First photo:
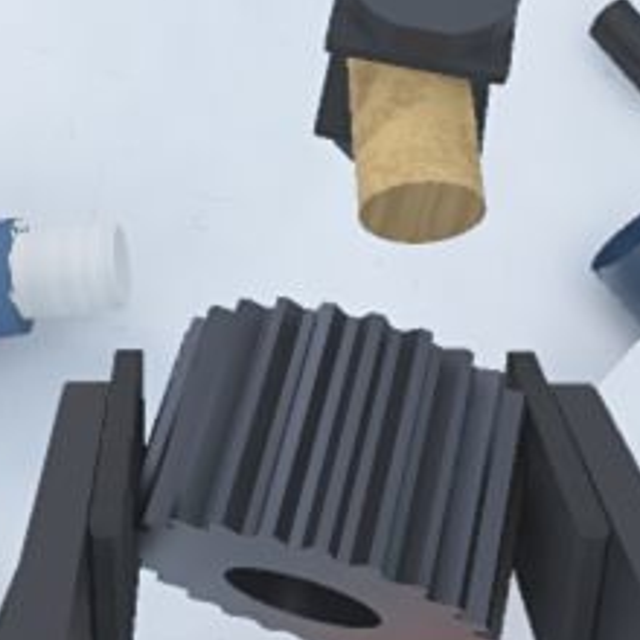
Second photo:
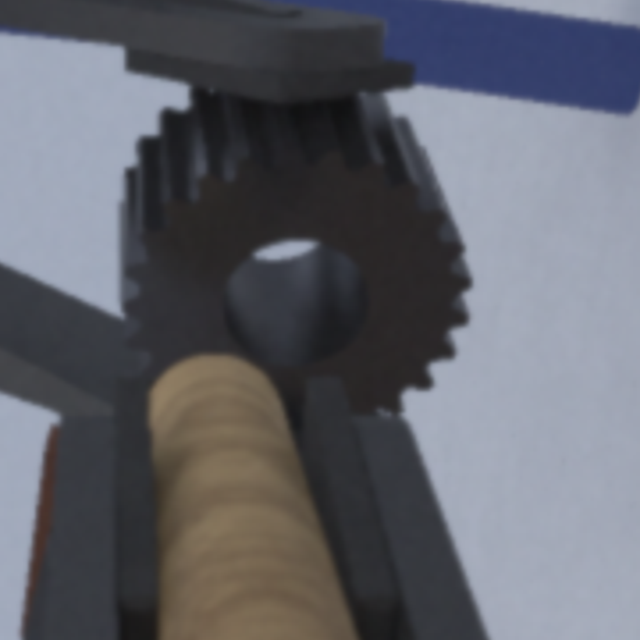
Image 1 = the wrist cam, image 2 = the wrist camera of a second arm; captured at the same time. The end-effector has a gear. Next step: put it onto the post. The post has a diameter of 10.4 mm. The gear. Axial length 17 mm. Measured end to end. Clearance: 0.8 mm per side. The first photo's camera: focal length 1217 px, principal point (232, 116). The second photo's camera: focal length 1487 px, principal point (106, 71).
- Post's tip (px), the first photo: (422, 213)
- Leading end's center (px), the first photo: (354, 387)
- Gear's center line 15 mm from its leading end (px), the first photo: (308, 571)
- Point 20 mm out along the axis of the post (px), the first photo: (445, 455)
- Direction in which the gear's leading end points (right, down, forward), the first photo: [0.28, -0.80, 0.53]
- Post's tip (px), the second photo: (213, 421)
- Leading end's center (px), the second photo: (296, 305)
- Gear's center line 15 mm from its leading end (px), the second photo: (278, 214)
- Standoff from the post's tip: 11.9 mm
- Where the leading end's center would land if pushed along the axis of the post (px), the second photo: (316, 351)
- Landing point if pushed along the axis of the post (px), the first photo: (347, 256)
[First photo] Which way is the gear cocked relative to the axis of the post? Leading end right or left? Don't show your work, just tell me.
Right
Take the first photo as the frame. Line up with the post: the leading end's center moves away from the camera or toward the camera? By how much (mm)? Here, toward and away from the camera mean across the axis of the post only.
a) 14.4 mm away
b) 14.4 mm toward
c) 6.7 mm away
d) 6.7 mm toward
d
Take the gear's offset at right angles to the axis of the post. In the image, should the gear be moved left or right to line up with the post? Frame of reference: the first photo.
Right
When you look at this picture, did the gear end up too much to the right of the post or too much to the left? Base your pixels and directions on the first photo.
left
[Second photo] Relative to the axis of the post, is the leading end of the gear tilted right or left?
Left
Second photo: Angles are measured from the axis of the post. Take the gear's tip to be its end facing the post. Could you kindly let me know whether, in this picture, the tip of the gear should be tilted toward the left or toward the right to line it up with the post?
The tip should be tilted toward the right.
